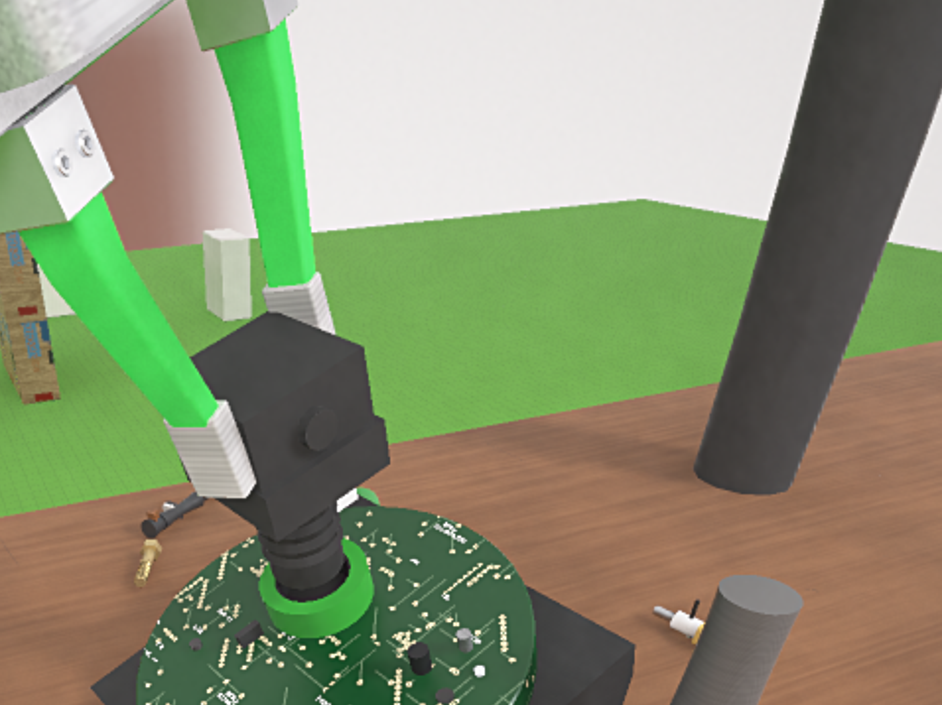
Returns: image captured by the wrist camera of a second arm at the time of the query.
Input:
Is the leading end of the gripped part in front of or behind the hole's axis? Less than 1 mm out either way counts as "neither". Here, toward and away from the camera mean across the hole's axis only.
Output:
in front
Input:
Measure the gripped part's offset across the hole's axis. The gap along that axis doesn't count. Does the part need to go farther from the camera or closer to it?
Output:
Farther from the camera, by 4 mm.
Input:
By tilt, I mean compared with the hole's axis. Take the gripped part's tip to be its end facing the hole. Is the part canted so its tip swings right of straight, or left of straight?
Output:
Left
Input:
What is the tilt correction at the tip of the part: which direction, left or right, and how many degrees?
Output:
Right, 4°
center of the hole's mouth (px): (312, 573)
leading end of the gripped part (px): (308, 564)
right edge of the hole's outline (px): (346, 561)
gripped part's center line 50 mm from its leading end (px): (278, 446)
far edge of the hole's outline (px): (304, 551)
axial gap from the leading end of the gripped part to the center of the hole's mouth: 8 mm
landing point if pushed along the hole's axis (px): (313, 580)
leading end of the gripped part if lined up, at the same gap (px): (306, 557)
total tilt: 4 degrees
